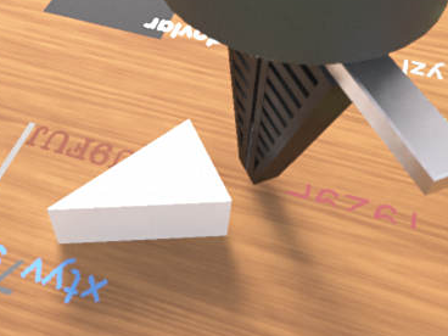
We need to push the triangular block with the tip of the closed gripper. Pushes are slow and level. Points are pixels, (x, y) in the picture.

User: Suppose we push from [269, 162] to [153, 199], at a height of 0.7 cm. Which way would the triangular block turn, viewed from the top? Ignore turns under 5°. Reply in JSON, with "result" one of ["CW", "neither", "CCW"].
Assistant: {"result": "neither"}
